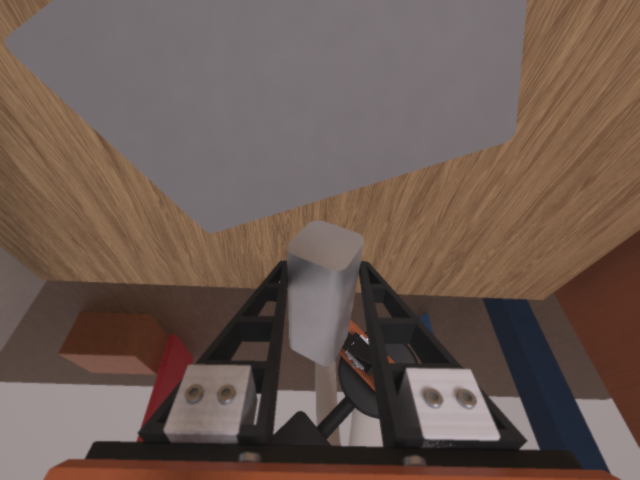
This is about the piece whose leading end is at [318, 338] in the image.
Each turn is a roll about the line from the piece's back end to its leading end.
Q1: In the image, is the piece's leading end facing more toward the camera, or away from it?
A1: away
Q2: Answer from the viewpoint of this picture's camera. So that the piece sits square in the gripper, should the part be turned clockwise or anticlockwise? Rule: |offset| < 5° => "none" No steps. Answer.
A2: anticlockwise
